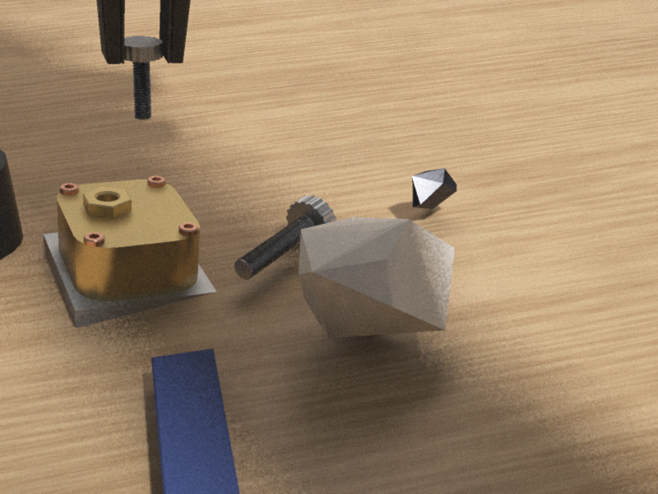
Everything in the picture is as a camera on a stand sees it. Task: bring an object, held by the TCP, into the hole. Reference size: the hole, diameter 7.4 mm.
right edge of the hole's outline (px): (118, 196)
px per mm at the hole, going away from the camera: 1.2
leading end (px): (143, 117)
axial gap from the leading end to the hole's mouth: 29.0 mm
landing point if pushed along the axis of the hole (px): (142, 194)
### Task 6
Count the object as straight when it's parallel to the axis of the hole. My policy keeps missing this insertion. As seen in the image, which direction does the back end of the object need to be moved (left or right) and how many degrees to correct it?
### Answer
Right, 2 degrees
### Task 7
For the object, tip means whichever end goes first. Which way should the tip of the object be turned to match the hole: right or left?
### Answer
Left
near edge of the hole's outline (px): (107, 200)
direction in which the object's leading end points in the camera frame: [-0.05, 0.89, 0.45]
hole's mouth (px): (107, 196)
